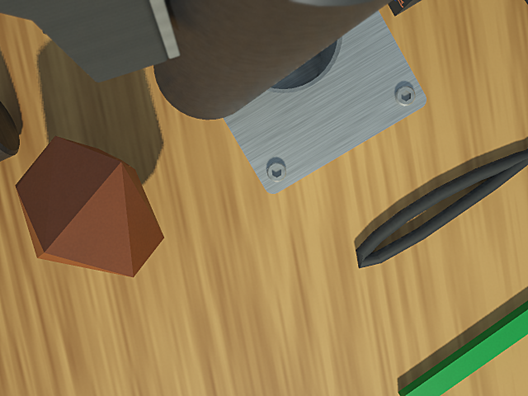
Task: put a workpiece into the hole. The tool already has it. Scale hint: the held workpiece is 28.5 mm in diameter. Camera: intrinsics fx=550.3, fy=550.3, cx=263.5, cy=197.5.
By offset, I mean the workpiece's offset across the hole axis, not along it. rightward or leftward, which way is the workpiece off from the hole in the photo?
leftward
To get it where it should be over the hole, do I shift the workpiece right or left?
right
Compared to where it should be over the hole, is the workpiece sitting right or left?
left
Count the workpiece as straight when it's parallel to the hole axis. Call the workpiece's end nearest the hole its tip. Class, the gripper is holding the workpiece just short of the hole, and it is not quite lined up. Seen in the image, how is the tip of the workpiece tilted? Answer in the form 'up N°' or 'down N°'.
down 2°
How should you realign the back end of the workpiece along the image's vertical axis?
Tilt it down
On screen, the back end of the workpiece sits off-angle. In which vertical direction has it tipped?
Up
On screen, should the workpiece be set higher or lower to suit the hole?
higher
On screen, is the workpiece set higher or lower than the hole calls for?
lower
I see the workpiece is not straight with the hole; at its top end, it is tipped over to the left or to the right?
It is tipped to the right.
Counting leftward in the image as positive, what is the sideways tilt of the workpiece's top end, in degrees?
-10°
